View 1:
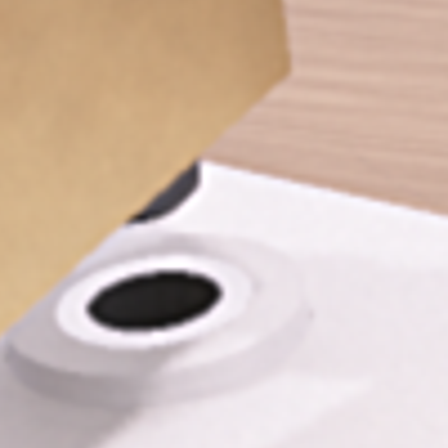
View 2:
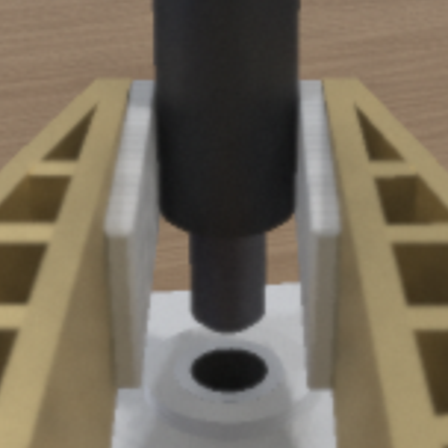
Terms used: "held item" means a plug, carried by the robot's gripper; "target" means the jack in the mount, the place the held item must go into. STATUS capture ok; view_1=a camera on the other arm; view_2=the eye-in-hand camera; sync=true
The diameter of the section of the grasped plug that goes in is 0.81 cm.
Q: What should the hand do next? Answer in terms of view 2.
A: It's lined up and straight, so slide it straight in.
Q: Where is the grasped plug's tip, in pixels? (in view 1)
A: (139, 204)
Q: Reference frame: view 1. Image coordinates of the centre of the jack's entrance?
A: (154, 301)
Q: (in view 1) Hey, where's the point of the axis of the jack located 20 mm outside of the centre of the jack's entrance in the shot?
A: (111, 7)
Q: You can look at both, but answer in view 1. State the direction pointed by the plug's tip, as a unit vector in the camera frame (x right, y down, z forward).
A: [0.07, 0.91, 0.42]
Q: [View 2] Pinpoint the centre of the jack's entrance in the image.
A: (229, 370)
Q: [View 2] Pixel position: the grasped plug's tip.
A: (228, 319)
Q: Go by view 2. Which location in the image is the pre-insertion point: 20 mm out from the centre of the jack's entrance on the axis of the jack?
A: (228, 210)
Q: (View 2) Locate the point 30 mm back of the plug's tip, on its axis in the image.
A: (226, 58)
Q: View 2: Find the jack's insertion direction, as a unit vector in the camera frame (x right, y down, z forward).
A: [0.00, 0.92, 0.40]
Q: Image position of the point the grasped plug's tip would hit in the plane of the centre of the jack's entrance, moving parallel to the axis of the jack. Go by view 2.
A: (228, 370)
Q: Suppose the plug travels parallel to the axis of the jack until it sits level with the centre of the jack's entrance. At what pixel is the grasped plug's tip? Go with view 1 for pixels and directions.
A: (153, 301)
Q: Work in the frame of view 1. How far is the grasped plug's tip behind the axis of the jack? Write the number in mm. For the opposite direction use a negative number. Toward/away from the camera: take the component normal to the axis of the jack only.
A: 0
